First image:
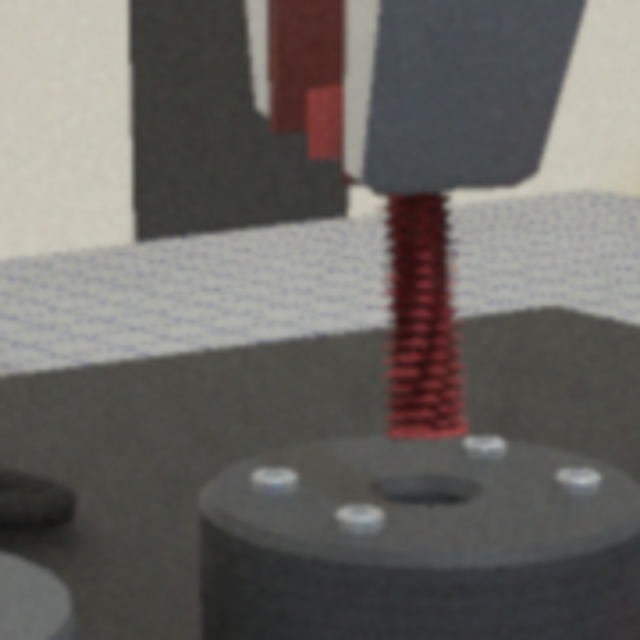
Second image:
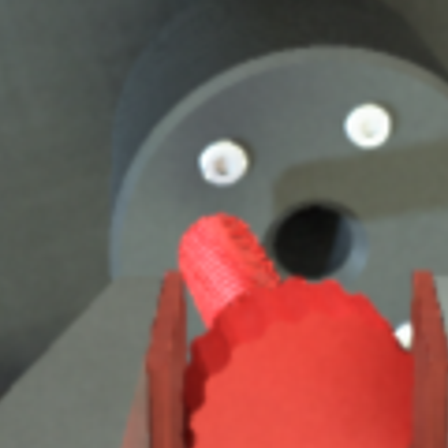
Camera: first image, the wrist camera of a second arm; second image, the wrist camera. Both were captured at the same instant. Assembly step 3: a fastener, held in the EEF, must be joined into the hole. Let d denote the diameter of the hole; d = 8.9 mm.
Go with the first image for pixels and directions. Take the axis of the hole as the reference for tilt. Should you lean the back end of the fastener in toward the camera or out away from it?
toward
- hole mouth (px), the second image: (315, 249)
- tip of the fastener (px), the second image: (216, 250)
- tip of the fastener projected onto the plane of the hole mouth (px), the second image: (210, 213)
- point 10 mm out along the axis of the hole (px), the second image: (329, 293)
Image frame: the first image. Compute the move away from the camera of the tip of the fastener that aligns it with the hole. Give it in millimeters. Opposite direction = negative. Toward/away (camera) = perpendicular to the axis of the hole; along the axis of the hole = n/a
12.4
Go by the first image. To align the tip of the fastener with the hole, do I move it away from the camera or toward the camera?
away
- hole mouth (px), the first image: (426, 489)
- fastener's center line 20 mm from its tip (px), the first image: (417, 218)
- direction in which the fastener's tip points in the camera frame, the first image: [0.06, 0.98, 0.17]
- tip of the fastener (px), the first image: (426, 435)
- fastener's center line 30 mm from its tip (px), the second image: (303, 412)
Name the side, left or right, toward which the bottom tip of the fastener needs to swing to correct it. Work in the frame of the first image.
left
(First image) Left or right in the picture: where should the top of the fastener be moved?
Right
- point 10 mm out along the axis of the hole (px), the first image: (428, 392)
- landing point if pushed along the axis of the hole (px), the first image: (424, 524)
